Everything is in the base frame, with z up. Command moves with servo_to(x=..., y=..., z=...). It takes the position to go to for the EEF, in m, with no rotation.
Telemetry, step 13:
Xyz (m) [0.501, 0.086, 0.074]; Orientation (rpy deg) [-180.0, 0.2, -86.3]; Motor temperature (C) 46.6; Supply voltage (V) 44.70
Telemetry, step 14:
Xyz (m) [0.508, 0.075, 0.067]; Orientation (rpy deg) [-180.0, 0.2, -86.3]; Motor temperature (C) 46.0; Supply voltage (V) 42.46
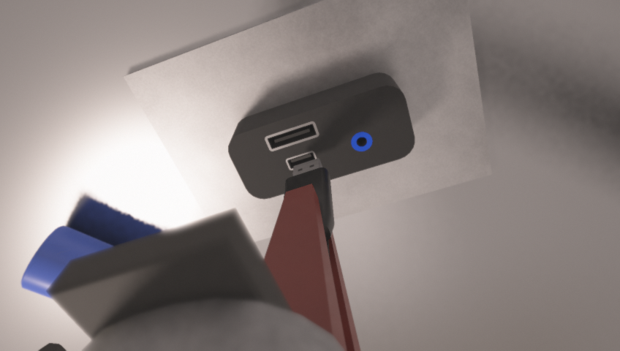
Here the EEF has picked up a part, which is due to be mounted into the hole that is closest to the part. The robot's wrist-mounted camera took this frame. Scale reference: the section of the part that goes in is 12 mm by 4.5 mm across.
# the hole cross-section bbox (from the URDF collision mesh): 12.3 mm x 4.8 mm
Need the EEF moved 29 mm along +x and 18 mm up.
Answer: servo_to(x=0.537, y=0.075, z=0.085)
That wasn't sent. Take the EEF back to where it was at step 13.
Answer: servo_to(x=0.501, y=0.086, z=0.074)
